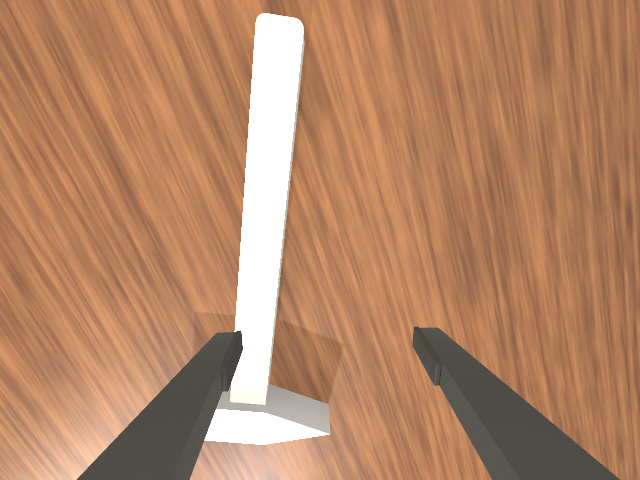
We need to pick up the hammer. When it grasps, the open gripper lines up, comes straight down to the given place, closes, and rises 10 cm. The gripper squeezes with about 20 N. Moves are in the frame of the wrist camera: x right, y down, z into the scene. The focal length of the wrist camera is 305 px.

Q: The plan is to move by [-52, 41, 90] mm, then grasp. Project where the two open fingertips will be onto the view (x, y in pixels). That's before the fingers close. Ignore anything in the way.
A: [196, 357] and [290, 355]

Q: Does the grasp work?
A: Yes
